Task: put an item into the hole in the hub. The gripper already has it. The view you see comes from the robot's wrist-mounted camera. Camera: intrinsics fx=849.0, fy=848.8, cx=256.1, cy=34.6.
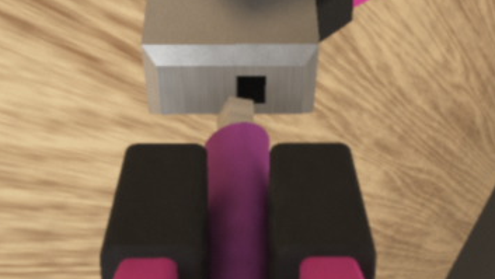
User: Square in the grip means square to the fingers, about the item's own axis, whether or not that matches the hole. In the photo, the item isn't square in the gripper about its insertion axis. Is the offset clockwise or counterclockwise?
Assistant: Clockwise
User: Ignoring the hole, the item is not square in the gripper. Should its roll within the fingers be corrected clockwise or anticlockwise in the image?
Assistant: Anticlockwise
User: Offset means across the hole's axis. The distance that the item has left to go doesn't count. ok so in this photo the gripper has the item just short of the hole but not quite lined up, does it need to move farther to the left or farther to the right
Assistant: farther to the right
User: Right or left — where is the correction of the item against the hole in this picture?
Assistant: Right
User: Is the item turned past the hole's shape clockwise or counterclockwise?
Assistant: clockwise
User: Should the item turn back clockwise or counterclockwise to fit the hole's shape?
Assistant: counterclockwise
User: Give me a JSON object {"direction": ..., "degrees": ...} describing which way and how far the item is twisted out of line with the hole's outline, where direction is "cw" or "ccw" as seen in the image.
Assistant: {"direction": "cw", "degrees": 18}
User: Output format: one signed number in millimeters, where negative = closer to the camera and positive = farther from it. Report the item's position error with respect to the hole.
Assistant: -3.2
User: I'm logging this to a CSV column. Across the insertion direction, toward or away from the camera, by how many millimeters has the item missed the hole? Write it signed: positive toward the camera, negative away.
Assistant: 3.2
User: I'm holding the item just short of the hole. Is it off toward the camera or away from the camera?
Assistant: It's off toward the camera.
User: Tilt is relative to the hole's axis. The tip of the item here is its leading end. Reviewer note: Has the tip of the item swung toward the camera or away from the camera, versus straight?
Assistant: The tip has swung 5° toward the camera.
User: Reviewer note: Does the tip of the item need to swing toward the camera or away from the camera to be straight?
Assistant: The tip needs to swing 5° away from the camera.
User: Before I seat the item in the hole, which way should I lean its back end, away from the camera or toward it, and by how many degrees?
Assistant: Toward the camera, by 5 degrees.
